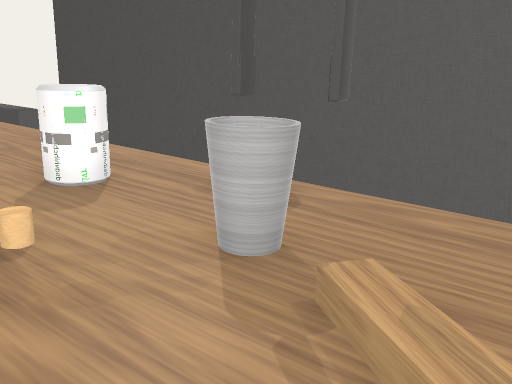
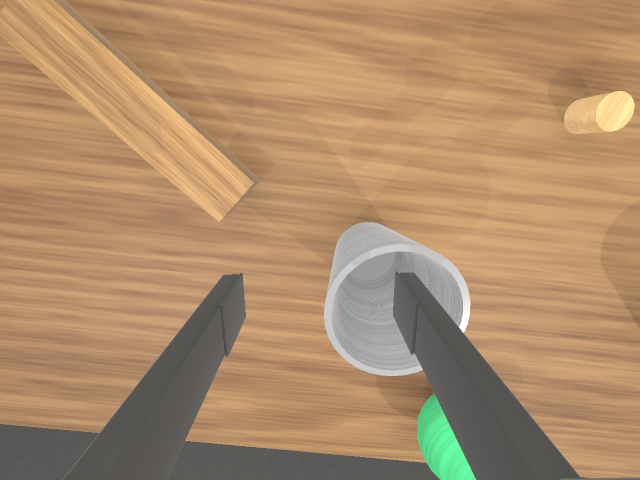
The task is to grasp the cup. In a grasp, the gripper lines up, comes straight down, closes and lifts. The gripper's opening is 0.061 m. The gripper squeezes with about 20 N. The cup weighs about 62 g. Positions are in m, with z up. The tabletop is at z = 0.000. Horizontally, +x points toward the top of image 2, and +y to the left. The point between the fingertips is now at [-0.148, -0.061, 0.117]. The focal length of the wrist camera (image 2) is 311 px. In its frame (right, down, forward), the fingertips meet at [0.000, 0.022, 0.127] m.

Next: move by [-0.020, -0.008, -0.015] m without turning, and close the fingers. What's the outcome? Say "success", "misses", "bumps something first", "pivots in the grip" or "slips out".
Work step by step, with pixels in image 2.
Open fingertips: [271, 319] and [400, 318]
Their height above the table: 0.102 m
Way in: clear.
Between the pads: nothing. They close 0.004 m short of it.
Answer: misses
